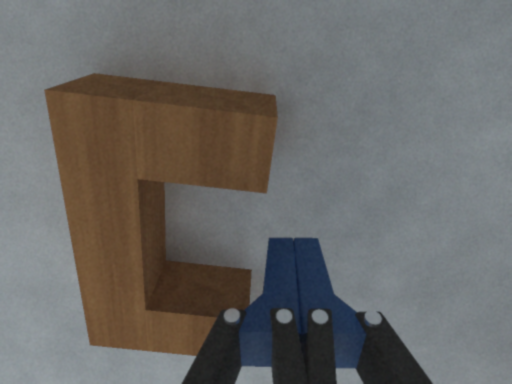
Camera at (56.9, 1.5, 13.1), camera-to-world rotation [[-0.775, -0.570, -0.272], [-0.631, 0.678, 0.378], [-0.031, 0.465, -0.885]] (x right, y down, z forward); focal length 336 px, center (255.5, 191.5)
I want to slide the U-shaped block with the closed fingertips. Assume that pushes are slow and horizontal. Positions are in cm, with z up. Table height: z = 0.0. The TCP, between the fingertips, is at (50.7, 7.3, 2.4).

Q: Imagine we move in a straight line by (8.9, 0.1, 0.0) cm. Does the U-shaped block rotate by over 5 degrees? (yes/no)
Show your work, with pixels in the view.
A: The push goes from (292, 255) to (87, 115).
In the view, it goes mostly left.
The center of mass is at (159, 228). Projected to the push's height, it's at (153, 240).
The push's line passes above the center of mass.
Pushing left, above the center of mass, turns it counterclockwise.
Answer: yes
